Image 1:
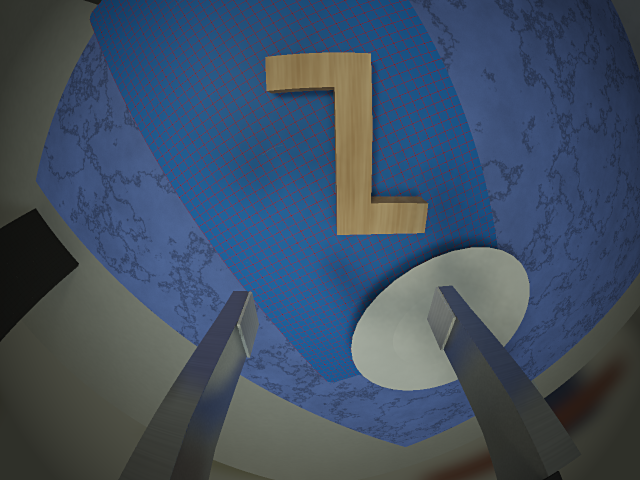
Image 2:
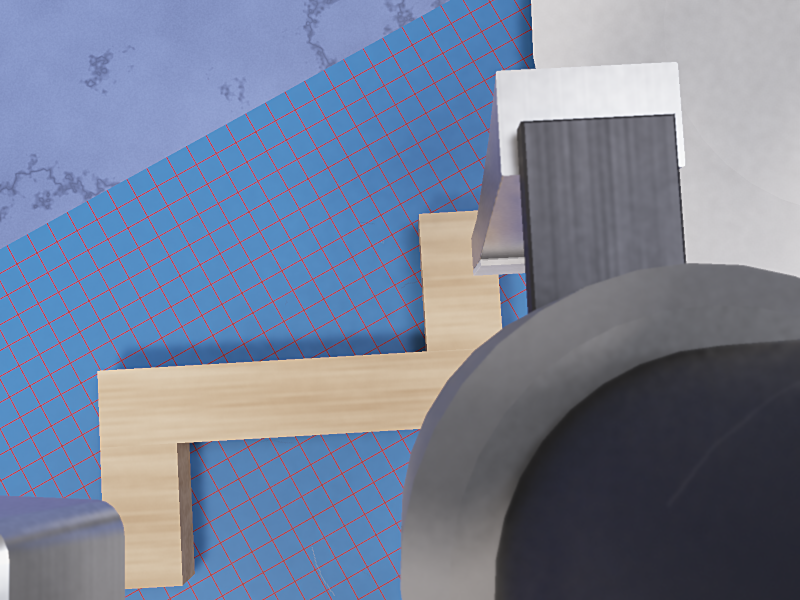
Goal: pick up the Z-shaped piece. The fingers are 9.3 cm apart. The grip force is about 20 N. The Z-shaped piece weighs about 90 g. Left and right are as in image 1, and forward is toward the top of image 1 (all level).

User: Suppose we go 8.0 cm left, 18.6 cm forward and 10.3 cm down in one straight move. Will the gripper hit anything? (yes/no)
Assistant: no
